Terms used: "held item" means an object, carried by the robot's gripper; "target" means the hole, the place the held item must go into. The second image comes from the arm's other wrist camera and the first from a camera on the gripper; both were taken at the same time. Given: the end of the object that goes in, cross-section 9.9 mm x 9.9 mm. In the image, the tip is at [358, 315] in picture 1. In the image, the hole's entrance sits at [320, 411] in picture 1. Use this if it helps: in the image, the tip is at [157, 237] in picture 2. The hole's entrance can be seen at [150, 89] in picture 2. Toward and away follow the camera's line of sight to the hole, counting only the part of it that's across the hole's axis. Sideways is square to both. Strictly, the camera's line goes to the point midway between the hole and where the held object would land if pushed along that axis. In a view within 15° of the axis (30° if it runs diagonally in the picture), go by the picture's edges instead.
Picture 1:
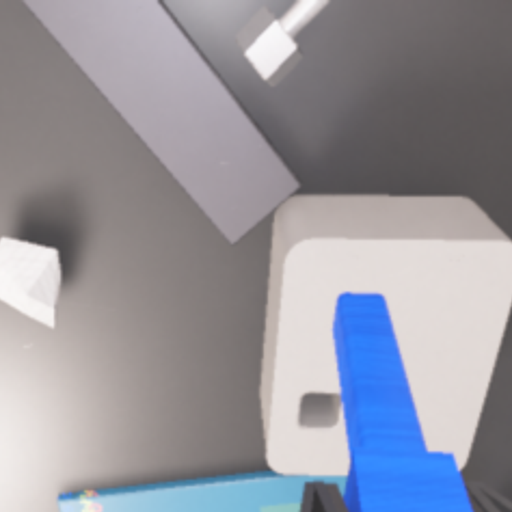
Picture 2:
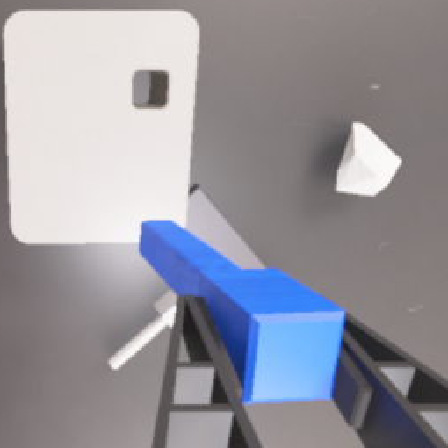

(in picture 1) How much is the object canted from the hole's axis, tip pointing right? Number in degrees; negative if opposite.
4
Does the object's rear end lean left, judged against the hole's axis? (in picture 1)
Yes
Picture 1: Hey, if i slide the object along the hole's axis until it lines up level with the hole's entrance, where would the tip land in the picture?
[342, 272]
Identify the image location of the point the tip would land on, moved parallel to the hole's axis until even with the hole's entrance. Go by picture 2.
[142, 217]
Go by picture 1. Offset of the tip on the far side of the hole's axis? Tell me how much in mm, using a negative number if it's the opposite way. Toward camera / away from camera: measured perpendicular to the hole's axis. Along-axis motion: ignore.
-34.3
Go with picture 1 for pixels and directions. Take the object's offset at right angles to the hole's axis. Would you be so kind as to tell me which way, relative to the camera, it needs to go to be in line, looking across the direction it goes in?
Away from the camera
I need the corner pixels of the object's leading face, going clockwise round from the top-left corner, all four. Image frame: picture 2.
[139, 220], [175, 219], [173, 255], [138, 256]
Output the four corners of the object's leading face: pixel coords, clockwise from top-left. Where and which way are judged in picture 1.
[337, 291], [387, 293], [378, 338], [330, 336]
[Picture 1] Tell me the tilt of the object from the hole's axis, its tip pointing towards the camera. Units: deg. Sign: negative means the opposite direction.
1
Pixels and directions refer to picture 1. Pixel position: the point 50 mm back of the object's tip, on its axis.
[387, 457]
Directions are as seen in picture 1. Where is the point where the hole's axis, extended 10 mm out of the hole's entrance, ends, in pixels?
[324, 431]
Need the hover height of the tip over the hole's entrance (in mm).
24.2 mm
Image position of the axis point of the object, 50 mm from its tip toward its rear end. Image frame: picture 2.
[219, 293]
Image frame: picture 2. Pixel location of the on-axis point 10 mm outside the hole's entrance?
[156, 90]
